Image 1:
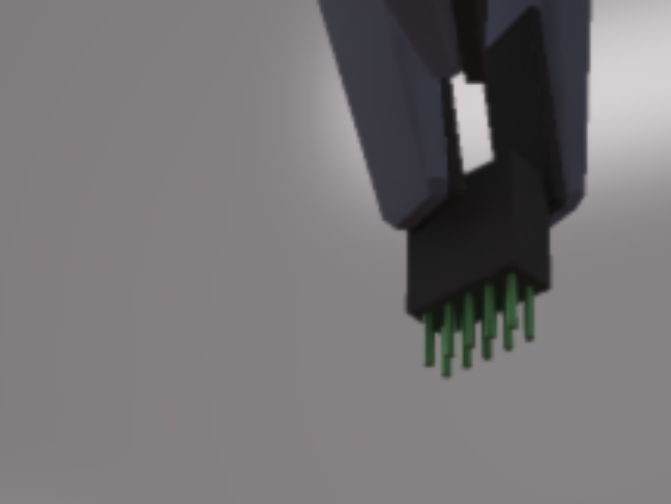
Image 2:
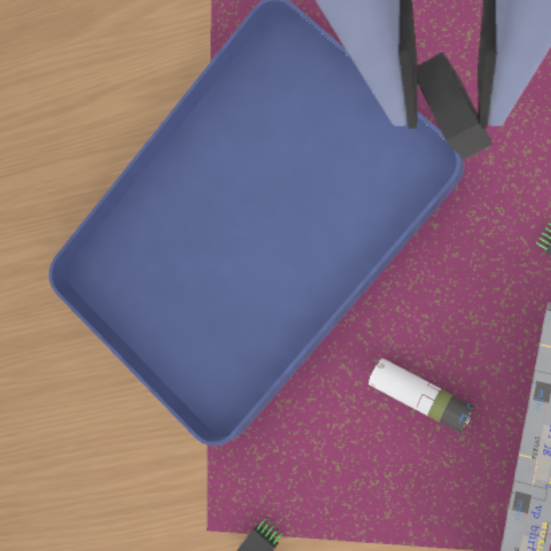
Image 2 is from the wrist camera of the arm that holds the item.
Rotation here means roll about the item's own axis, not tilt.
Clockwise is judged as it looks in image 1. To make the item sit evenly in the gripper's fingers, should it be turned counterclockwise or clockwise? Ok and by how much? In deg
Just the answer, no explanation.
counterclockwise, 26 degrees
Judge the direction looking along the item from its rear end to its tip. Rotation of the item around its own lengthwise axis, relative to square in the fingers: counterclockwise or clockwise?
counterclockwise
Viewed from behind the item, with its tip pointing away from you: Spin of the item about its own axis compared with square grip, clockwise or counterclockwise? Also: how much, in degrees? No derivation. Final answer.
counterclockwise, 26 degrees
